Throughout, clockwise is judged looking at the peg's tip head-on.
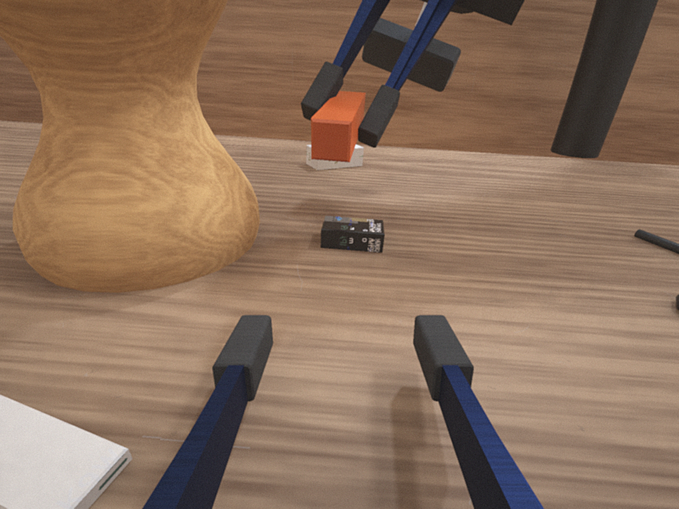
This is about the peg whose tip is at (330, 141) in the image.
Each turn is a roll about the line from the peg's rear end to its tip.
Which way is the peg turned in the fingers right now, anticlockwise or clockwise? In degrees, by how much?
anticlockwise, 15°
